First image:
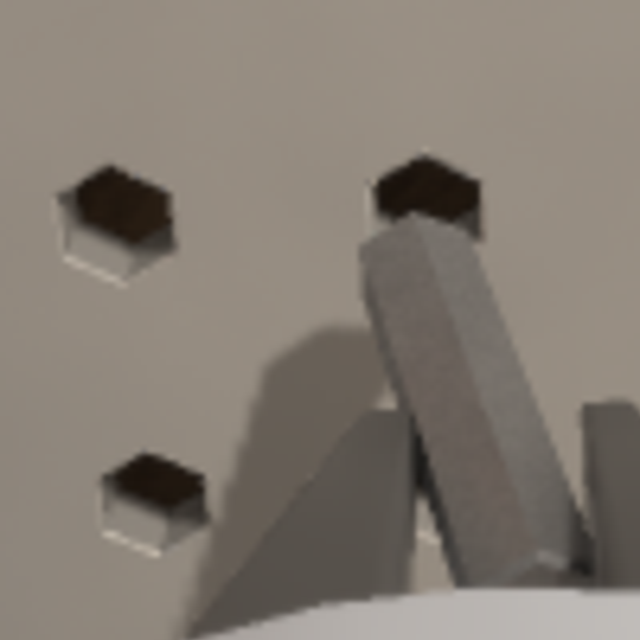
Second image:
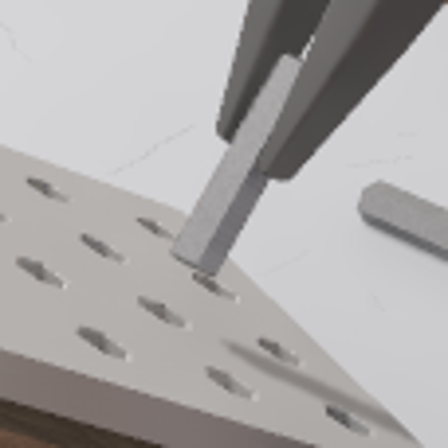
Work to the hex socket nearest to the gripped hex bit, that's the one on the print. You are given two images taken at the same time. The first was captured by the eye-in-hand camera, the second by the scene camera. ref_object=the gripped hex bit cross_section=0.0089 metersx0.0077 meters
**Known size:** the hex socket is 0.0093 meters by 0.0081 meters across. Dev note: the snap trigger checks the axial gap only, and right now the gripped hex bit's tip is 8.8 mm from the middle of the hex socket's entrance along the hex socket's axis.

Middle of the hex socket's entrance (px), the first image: (425, 214)
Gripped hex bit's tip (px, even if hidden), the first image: (413, 260)
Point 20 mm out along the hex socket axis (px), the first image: (420, 339)
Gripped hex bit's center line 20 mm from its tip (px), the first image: (476, 435)
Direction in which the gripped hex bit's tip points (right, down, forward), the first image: [-0.25, -0.60, 0.76]
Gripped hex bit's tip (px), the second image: (191, 266)
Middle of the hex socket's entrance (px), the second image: (164, 313)
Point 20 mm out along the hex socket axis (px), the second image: (225, 204)
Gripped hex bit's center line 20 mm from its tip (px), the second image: (253, 155)
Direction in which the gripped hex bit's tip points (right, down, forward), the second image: [-0.49, 0.87, -0.07]
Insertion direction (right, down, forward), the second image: [-0.46, 0.86, 0.20]
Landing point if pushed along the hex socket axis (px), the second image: (164, 314)
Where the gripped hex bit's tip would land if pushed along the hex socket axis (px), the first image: (416, 209)

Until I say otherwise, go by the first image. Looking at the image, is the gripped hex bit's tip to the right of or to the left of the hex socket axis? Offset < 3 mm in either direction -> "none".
none

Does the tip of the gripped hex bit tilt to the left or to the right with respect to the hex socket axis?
Left

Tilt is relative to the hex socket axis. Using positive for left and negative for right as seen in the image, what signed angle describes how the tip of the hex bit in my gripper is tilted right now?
13°

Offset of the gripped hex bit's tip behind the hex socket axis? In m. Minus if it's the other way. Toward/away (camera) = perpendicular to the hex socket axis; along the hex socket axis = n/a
0.000

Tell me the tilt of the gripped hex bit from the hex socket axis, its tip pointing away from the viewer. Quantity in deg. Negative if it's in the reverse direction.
-8
